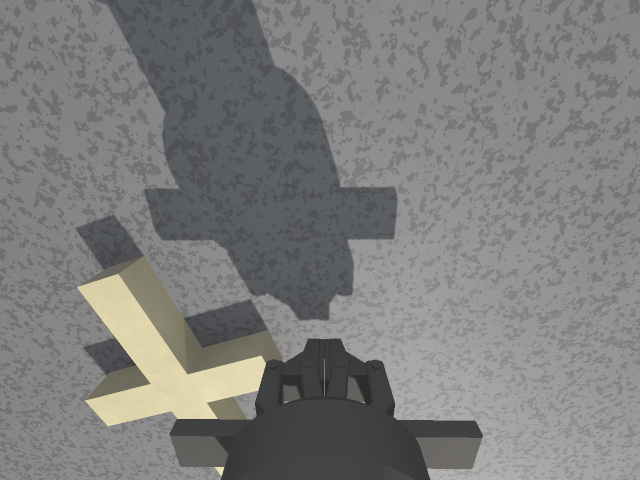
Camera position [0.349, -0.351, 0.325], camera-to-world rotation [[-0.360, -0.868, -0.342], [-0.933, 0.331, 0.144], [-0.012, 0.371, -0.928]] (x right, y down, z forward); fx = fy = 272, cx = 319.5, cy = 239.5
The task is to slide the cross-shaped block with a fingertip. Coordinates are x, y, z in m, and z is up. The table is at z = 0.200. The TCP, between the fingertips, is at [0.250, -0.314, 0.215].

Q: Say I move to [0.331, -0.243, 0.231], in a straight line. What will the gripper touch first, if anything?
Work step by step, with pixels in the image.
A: Path of the gripper's tip: [324, 350] to [86, 282]
Height above the table: 0.015 m to 0.031 m
Nothing is in the way.
Answer: Nothing
